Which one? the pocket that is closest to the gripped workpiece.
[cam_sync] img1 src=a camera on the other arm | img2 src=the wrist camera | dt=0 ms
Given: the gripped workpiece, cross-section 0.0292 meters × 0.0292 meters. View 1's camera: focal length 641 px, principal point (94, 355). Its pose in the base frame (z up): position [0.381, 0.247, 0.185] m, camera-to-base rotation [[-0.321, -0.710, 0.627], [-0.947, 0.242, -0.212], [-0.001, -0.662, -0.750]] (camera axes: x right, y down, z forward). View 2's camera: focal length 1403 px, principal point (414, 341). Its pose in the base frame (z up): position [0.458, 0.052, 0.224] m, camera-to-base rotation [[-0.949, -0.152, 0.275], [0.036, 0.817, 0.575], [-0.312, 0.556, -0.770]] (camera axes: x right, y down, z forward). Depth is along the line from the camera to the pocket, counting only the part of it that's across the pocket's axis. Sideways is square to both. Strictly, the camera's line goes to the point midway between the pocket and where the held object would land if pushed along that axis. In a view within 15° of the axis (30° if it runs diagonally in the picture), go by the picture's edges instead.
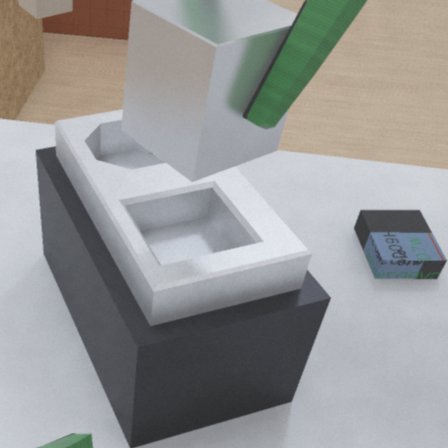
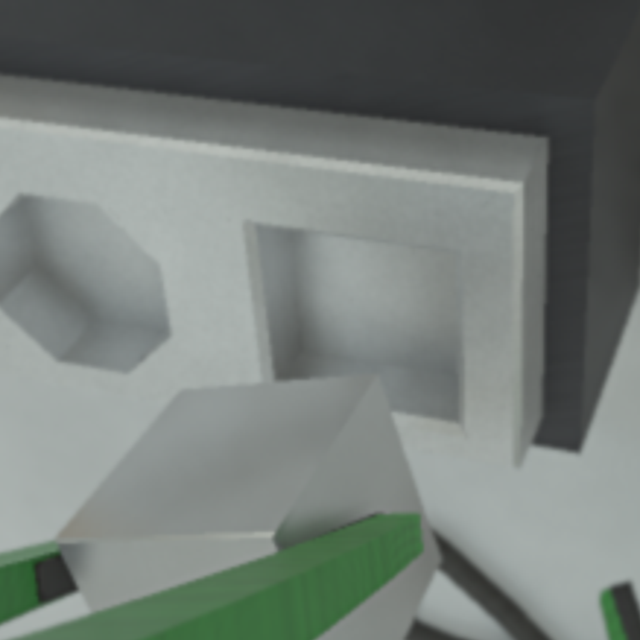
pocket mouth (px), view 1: (188, 220)
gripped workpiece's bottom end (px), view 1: (197, 141)
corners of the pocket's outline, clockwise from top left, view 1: (124, 201), (212, 183), (257, 239), (162, 261)
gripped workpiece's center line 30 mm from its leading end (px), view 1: (219, 21)
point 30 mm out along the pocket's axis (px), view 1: (201, 128)
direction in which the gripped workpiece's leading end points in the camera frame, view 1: [-0.05, 0.68, 0.73]
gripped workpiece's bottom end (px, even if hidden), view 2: (312, 473)
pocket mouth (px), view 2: (356, 331)
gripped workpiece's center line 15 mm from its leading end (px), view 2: (266, 544)
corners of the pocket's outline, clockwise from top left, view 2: (251, 229), (452, 258), (456, 429), (271, 396)
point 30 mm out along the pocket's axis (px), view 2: (277, 457)
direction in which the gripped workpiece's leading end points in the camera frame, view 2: [0.32, -0.51, 0.80]
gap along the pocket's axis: 28.9 mm
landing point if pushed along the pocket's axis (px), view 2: (384, 351)
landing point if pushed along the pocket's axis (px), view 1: (186, 230)
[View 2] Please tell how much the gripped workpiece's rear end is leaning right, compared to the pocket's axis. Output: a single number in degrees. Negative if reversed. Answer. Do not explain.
-2
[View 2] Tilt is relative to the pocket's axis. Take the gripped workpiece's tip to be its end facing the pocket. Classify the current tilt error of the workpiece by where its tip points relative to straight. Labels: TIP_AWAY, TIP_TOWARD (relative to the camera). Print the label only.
TIP_AWAY
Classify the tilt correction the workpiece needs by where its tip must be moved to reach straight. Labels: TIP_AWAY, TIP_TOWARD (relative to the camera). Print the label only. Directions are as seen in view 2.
TIP_TOWARD
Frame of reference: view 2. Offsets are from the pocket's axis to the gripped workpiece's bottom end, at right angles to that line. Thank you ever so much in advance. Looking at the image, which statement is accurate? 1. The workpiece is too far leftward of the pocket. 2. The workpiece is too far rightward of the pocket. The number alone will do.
2
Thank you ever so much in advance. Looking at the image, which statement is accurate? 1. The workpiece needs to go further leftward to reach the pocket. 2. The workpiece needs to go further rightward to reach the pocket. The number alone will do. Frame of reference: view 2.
1
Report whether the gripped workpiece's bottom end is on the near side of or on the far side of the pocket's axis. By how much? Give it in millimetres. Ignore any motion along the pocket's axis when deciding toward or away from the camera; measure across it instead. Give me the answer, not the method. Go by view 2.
far side, 0.4 mm
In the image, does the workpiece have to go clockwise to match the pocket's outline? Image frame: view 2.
Yes.
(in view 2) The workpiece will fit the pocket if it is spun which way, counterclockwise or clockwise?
clockwise
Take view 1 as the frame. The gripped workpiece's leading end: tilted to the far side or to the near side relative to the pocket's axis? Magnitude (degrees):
near side, 2°
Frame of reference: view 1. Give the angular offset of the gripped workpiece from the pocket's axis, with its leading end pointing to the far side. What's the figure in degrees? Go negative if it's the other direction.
-2
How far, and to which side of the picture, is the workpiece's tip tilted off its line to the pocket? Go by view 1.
2° to the left
